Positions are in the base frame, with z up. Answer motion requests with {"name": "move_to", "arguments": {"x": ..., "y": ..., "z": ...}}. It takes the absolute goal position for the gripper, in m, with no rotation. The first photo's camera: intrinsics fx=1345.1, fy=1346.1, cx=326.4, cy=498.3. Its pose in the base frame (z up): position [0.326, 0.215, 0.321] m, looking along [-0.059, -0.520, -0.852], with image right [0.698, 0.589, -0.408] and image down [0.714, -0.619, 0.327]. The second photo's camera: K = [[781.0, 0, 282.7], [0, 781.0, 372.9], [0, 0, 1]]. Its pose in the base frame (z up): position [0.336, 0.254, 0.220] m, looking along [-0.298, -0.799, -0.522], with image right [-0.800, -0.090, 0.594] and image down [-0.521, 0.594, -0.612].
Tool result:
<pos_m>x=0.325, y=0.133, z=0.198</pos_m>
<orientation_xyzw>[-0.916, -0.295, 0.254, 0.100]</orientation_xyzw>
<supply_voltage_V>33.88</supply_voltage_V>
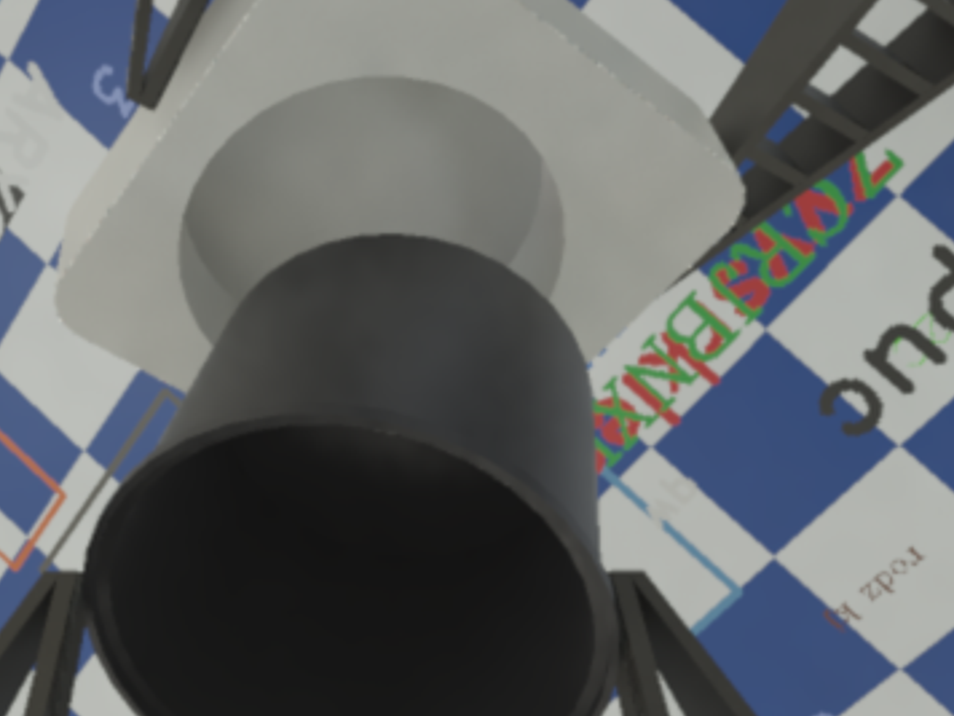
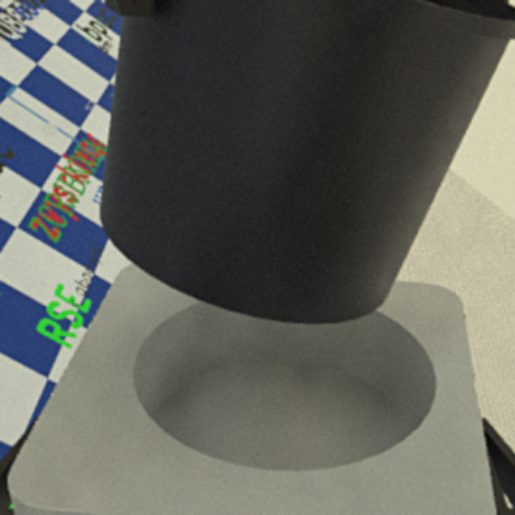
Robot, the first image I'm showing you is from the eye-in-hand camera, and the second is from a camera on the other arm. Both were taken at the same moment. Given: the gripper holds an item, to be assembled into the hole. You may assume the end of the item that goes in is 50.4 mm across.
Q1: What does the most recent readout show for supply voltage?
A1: 33.88 V

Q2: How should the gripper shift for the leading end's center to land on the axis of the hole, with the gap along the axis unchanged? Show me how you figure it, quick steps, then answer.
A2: Now at x=0.325, y=0.133, z=0.198
Move by x=-0.006, y=0.007, z=0.004
x: 0.325 - 0.006 = 0.319
y: 0.133 + 0.007 = 0.140
z: 0.198 + 0.004 = 0.202
So: {"name": "move_to", "arguments": {"x": 0.319, "y": 0.140, "z": 0.202}}

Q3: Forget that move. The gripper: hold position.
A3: {"name": "move_to", "arguments": {"x": 0.325, "y": 0.133, "z": 0.198}}
